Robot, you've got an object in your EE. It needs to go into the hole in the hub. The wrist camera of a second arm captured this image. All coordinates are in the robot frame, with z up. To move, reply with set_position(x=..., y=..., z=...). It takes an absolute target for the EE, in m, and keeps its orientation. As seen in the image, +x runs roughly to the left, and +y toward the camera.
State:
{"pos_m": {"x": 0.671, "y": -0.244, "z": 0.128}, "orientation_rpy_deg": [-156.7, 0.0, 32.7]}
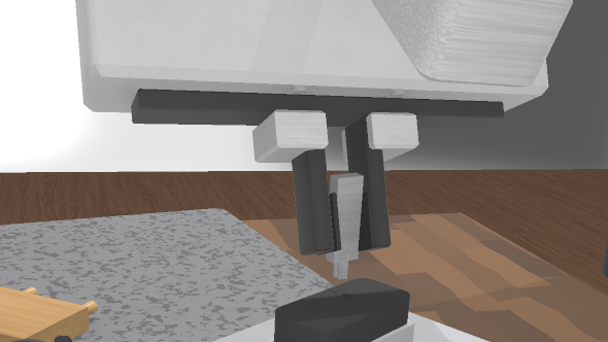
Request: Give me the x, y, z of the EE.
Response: {"x": 0.671, "y": -0.244, "z": 0.128}
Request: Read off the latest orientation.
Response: [-156.7, 0.0, 32.7]
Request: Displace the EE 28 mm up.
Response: set_position(x=0.671, y=-0.244, z=0.156)
